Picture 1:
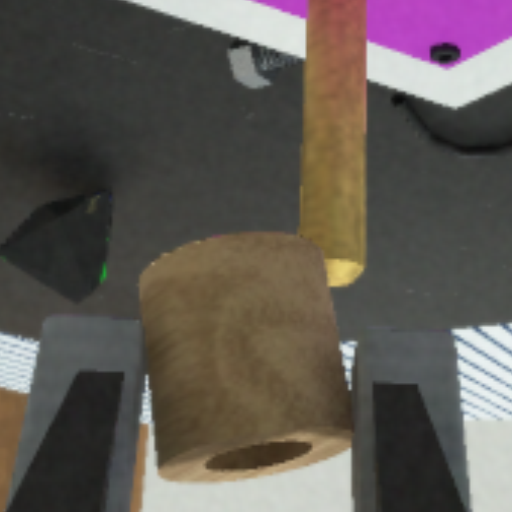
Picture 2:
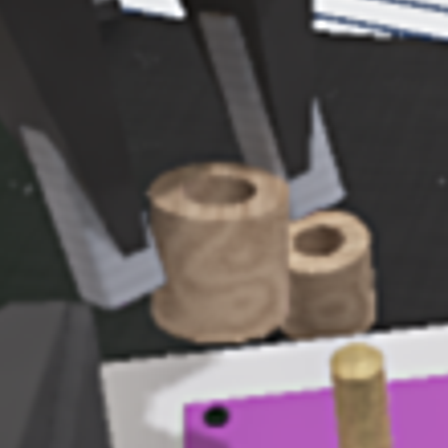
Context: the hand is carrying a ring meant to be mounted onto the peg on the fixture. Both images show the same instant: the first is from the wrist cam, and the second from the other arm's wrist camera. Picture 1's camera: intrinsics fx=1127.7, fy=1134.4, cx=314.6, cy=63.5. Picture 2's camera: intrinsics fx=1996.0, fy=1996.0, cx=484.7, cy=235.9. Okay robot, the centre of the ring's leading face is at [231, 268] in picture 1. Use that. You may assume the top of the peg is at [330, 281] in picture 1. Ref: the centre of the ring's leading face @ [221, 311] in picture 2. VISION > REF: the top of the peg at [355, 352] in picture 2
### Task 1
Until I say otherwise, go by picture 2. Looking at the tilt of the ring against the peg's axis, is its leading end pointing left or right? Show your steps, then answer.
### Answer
Leading end at [221, 311]
10 mm back along its center line: [220, 244]
If it were straight, that would be at [211, 253]
The difference has a component of 9.0 px right
At about 7.64 px/mm, that's 9.0 / 7.64 = 1.2 mm
Its back end leans asin(1.2 / 10) = 7° that way, so its leading end points left
=> Left
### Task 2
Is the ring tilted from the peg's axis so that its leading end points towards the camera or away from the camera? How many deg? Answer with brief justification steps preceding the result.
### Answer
If it were straight, the ring would be seen about 51° from end-on
It's seen about 62° from end-on
Its back end leans 62 - 51 = 11° away from the camera, so its leading end points towards the camera
=> Towards, 11°
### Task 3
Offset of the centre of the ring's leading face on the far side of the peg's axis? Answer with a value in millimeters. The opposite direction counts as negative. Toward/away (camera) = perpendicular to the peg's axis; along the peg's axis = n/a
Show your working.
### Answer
Picture 2: leading end at [221, 311], peg at [355, 352]
Picture 1: leading end at [231, 268], peg at [330, 281]
Let g be the gap along the axis, d the offset away from picture 2's camera, and s the offset to the right in picture 2
s ≈ -17.1 mm
In picture 2 it looks 7.4 mm out along the axis: 0.76 g + 0.65 d + 0.03 s = 7.4
In picture 1 it looks -0.9 mm out along the axis: 0.97 g - 0.21 d + 0.14 s = -0.9
Solving: g = 3.3 mm, d = 8.3 mm
=> +8.3
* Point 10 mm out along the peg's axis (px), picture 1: [328, 372]
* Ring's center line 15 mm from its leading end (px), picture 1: [254, 424]
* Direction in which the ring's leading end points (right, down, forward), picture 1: [-0.17, -0.85, 0.50]
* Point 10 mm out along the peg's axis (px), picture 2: [349, 294]
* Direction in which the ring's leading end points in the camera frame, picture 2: [-0.05, 0.90, 0.43]
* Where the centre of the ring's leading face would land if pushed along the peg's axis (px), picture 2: [223, 330]
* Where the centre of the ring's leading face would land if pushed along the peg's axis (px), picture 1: [233, 236]
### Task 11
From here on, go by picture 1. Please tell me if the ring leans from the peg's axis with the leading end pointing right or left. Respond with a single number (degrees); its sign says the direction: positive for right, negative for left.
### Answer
-11
